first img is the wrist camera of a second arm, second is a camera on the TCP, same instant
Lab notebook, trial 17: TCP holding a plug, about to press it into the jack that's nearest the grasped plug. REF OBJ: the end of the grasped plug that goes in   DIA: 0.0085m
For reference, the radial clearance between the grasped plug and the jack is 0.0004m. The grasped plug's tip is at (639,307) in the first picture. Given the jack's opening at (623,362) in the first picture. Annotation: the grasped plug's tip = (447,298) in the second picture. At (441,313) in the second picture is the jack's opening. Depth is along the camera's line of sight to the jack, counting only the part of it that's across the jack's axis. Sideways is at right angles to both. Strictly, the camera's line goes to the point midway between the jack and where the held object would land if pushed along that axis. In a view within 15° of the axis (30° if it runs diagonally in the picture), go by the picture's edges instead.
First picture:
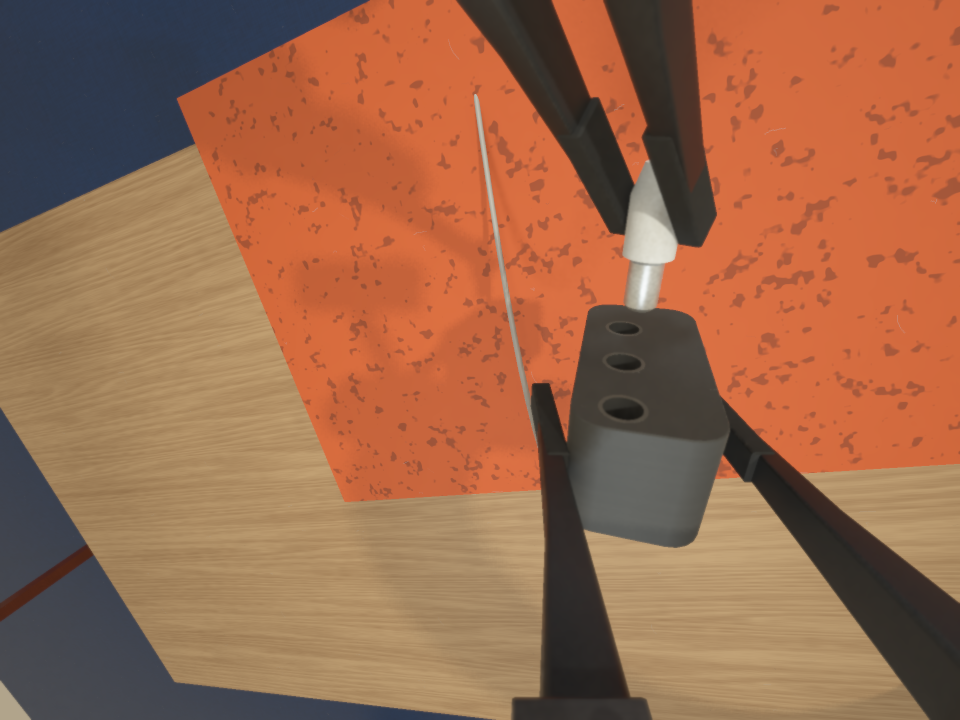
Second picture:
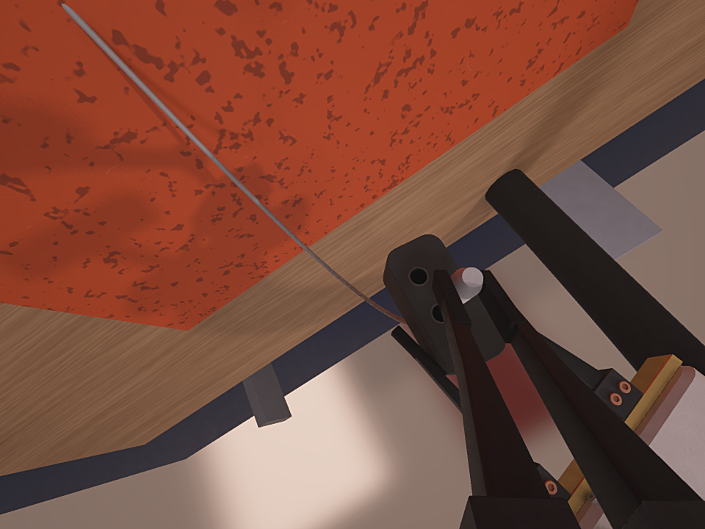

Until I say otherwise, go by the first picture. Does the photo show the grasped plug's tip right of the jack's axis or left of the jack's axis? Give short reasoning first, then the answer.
Tip at (639,307), jack at (623,362)
Gap along the axis ≈ 14.7 mm
Pushed straight in, it lands at (631,356)
Its miss has a component of 6.7 px right
Scale that way ≈ 3.8 px/mm
Offset = 6.7 / 3.8 = 1.8 mm
=> Right
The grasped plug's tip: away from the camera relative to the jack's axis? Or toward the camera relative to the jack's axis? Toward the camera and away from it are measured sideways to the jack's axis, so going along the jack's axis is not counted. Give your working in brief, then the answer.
The first picture: tip at (639,307), jack at (623,362)
The second picture: tip at (447,298), jack at (441,313)
Let g be the gap along the axis, d the offset away from the first picture's camera, and s the offset to the right in the first picture
s ≈ 1.8 mm
In the first picture it looks 14.7 mm out along the axis: 0.88 g + 0.47 d = 14.7
In the second picture it looks -3.2 mm across the axis (down is positive): -0.96 d + 0.26 s = -3.2
Solving: g = 14.7 mm, d = 3.8 mm
=> Away
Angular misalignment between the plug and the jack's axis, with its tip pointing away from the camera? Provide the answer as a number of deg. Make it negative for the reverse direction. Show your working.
Tip at (639,307)
20 mm back along its center line: (652,231)
If it were straight, that would be at (651,230)
The difference has a component of 0.3 px toward the camera
At about 0.93 px/mm, that's 0.3 / 0.93 = 0.3 mm
Its back end leans asin(0.3 / 20) = 1° that way, so its tip points away from the camera
=> 1
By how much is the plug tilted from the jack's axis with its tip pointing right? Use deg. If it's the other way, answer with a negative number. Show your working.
Tip at (639,307)
20 mm back along its center line: (652,231)
If it were straight, that would be at (651,230)
The difference has a component of 0.6 px right
At about 4.39 px/mm, that's 0.6 / 4.39 = 0.1 mm
Its back end leans asin(0.1 / 20) = 0° that way
=> 0
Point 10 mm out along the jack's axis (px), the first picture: (628,328)
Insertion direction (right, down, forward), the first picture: [0.02, 0.88, 0.48]
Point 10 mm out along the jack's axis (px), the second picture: (445,308)
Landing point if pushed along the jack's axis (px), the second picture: (440,305)
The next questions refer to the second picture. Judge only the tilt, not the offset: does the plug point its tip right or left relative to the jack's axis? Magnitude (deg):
1 deg left
